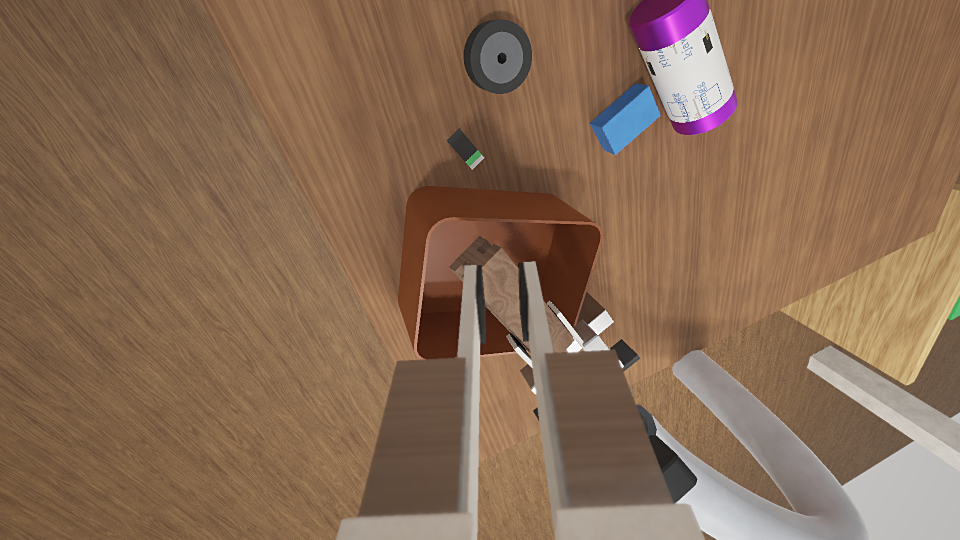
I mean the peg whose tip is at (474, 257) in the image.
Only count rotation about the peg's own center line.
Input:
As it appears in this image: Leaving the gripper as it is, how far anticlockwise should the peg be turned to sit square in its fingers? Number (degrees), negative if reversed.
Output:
-11

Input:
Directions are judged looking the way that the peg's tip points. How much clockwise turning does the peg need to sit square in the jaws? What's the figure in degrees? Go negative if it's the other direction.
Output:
-11

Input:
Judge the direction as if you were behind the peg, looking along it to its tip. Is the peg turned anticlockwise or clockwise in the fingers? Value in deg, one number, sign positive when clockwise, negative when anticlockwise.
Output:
11
